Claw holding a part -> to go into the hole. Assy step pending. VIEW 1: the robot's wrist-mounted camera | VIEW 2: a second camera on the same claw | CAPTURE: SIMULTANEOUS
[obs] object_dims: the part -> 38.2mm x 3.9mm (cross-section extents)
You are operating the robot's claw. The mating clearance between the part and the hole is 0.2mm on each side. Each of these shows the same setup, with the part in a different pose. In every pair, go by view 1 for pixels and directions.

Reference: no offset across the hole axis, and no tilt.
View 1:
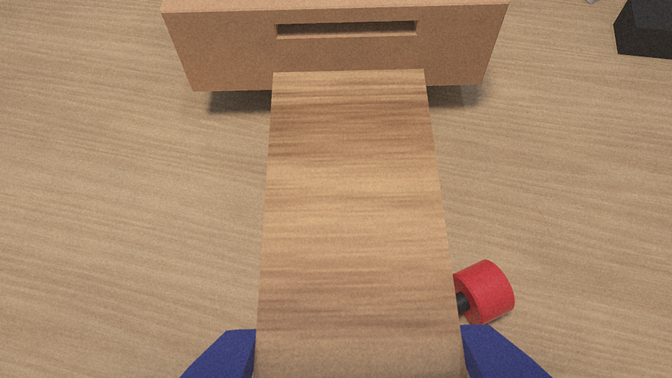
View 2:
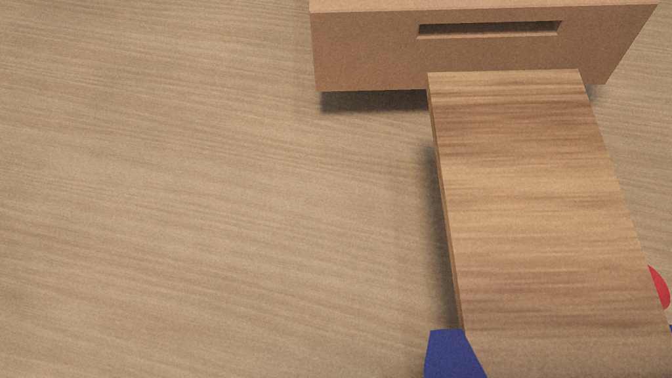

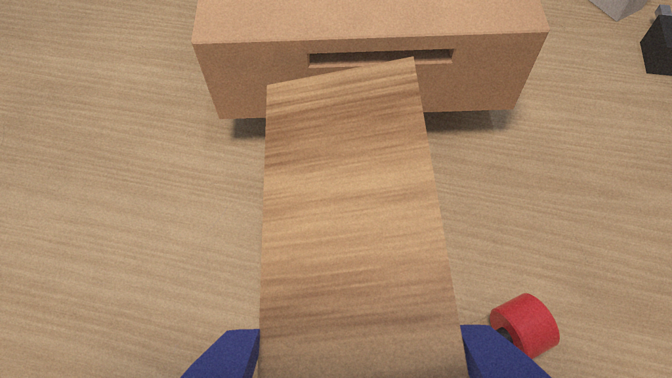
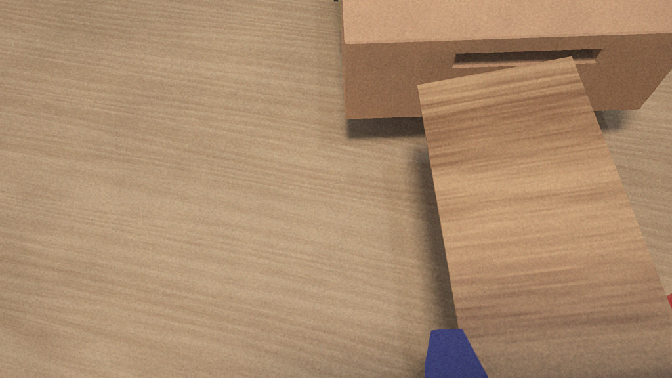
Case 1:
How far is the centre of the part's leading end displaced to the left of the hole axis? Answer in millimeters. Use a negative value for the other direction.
+11.1
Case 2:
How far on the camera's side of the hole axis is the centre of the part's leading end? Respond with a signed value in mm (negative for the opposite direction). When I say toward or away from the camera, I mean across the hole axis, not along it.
+2.6
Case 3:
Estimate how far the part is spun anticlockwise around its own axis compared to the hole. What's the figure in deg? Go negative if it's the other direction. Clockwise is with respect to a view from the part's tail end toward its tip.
+11.7
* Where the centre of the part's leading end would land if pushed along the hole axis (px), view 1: (339, 54)

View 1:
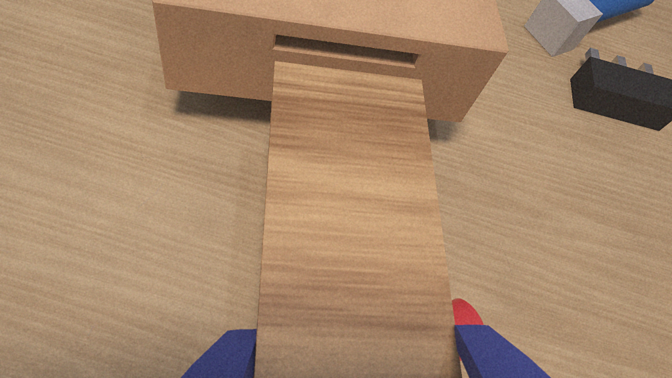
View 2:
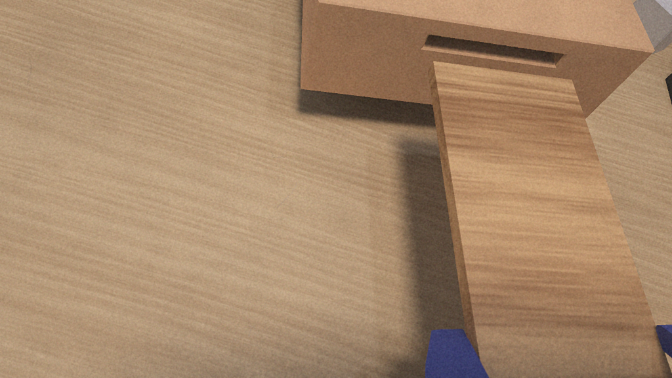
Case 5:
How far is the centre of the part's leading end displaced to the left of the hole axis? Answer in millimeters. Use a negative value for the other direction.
0.0
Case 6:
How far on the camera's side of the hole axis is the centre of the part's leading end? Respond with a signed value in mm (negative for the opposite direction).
0.0
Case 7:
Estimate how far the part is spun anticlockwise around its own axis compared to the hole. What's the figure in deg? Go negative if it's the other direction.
0.0
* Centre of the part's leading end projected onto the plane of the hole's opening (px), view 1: (347, 51)
